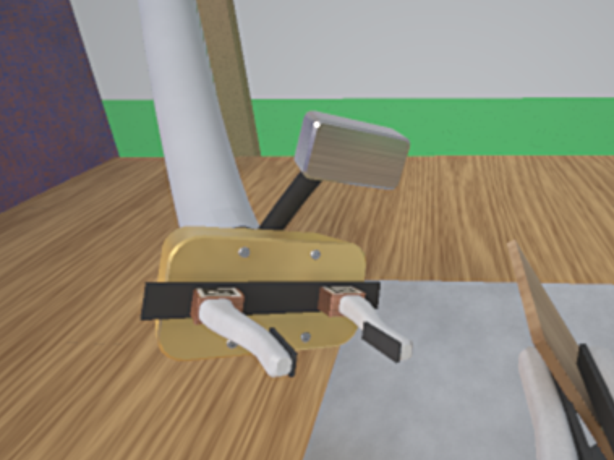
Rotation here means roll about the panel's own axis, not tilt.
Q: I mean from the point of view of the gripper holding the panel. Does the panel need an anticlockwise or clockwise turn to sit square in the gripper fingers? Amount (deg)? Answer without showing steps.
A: Clockwise, 31°
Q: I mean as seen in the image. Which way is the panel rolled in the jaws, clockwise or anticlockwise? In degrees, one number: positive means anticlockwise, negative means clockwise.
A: 31
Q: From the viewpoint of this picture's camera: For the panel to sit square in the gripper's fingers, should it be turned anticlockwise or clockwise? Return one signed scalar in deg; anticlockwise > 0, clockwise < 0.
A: -31
